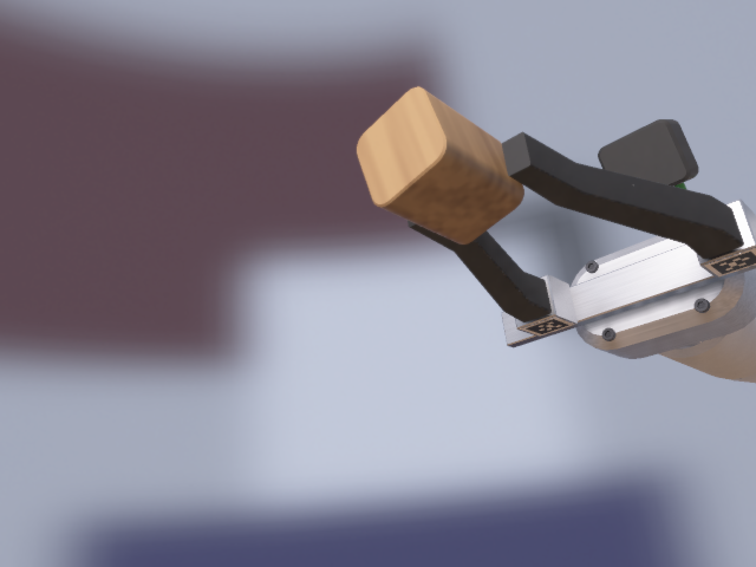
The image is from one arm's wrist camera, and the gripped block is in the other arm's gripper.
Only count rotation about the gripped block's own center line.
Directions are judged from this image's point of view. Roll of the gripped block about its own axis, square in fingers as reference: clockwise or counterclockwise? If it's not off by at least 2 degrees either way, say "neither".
Counterclockwise
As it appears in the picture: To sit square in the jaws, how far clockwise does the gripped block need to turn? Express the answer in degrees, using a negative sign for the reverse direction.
13
